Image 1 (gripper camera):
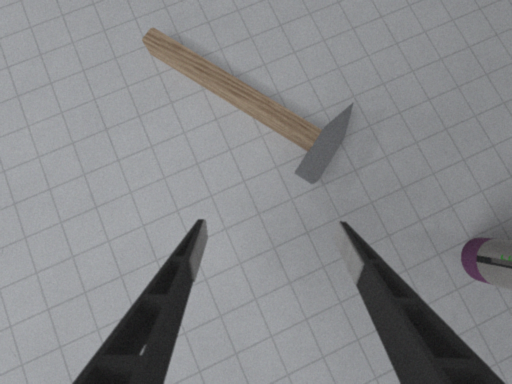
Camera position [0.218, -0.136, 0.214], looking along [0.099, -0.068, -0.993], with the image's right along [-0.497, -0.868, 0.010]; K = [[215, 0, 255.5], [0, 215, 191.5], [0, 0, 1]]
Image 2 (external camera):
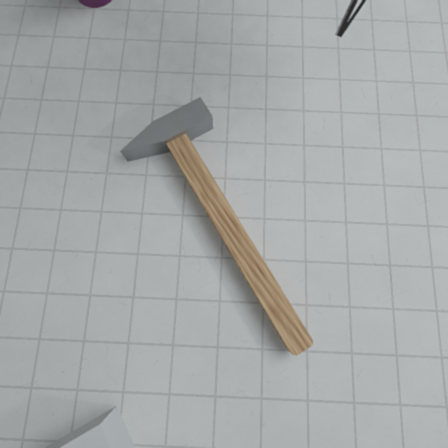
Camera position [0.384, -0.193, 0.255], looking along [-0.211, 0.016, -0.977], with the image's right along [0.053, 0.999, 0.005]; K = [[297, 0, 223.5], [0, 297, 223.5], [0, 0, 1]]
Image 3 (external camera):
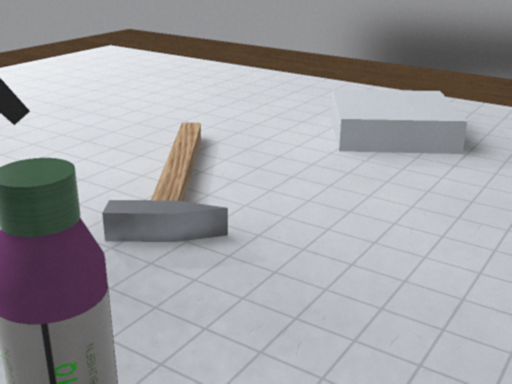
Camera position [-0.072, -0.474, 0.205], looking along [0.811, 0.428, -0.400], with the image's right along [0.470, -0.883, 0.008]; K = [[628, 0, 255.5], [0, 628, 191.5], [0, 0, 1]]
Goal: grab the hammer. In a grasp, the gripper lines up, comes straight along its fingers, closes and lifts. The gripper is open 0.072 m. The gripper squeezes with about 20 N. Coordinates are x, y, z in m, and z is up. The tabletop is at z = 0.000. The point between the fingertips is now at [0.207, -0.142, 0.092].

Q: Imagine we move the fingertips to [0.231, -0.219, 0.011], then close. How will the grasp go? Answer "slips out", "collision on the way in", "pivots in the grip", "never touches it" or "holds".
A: holds

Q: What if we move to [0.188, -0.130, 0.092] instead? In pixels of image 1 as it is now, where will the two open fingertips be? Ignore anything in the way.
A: [204, 270] and [335, 272]

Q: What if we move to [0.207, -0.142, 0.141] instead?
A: [175, 236] and [391, 239]

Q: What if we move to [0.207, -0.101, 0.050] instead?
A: [170, 253] and [267, 255]

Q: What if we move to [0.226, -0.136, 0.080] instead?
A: [189, 205] and [304, 207]
